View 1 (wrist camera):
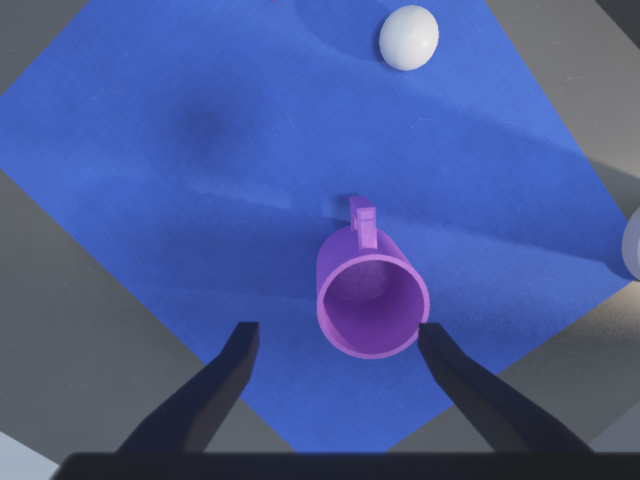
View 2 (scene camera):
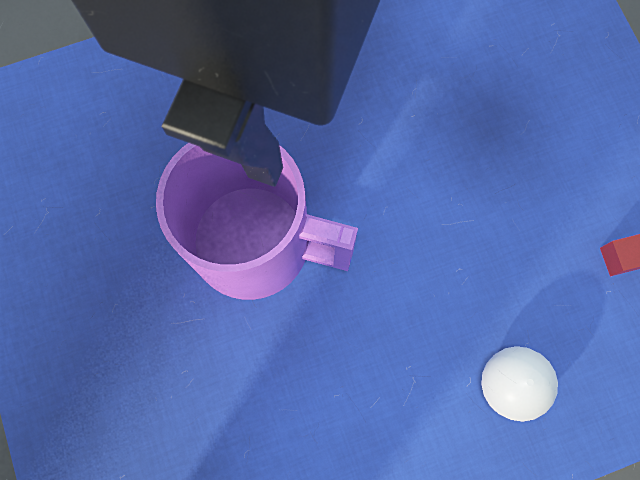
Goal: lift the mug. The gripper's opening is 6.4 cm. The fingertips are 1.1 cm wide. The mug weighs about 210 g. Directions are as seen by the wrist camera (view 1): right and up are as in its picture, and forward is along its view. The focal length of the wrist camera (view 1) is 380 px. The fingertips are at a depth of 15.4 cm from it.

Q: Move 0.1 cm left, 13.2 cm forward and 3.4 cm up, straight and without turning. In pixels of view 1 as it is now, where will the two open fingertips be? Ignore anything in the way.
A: (285, 245) and (370, 245)

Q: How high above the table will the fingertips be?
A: 4.4 cm

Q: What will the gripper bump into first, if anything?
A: The mug

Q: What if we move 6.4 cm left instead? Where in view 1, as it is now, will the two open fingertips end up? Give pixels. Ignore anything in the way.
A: (101, 333) and (260, 334)
